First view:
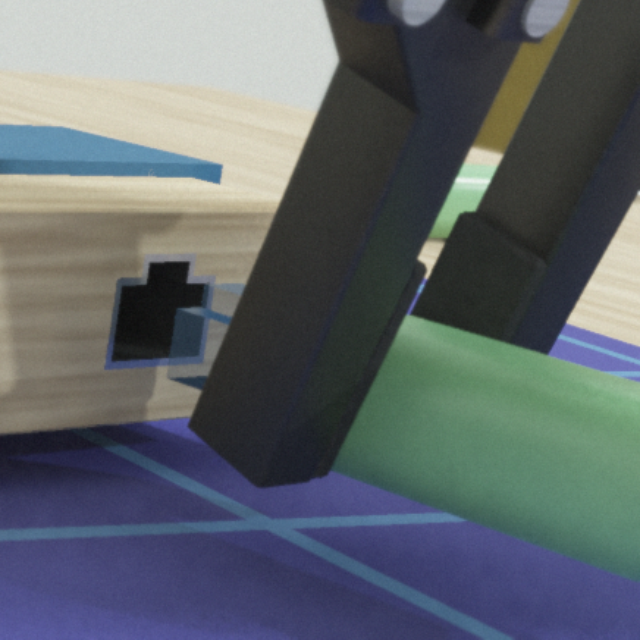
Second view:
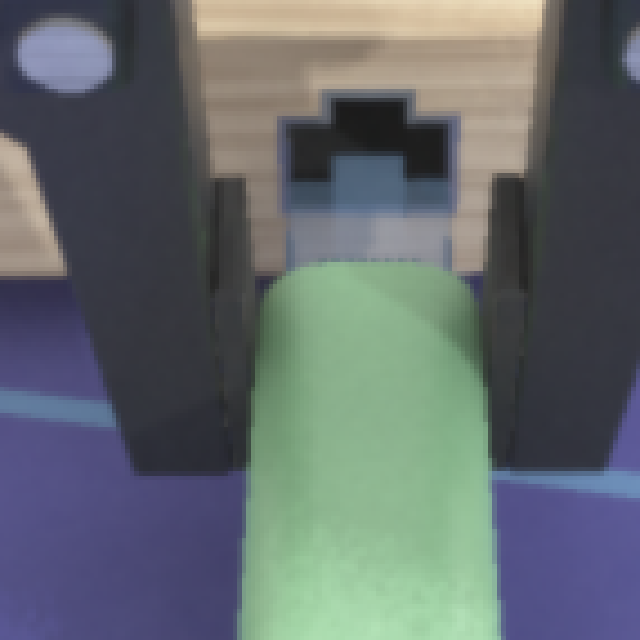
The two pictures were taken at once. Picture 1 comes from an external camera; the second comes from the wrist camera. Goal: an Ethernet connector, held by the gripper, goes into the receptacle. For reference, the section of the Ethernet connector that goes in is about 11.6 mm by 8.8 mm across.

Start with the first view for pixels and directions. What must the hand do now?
It's lined up and straight, so guide it straight in.
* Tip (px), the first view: x=211, y=340
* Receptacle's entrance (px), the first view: x=160, y=321
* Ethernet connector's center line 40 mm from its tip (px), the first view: x=575, y=459
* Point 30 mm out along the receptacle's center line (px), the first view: x=412, y=399
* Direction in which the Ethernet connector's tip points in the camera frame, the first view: [-0.67, -0.22, 0.70]
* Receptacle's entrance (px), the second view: x=368, y=165
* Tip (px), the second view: x=369, y=217
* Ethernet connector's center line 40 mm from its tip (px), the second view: x=369, y=591
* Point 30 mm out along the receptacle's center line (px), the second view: x=369, y=411
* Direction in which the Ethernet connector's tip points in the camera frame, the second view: [0.01, -0.75, 0.67]
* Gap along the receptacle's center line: 7 mm
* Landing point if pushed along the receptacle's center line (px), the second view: x=368, y=169
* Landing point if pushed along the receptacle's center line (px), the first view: x=160, y=324
